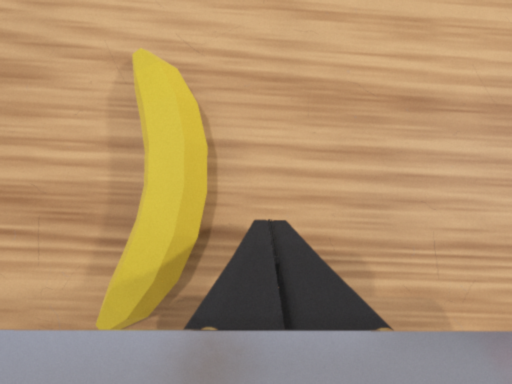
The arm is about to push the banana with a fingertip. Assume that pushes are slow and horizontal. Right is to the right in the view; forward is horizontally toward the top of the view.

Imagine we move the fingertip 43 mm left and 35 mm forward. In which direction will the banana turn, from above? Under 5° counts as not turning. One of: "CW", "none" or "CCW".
CCW

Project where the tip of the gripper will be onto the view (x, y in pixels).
[176, 153]

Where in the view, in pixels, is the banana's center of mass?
[162, 187]

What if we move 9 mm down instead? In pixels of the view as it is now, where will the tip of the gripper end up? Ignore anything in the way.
[268, 226]

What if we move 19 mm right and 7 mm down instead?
[306, 226]

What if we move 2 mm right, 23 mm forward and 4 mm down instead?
[273, 179]
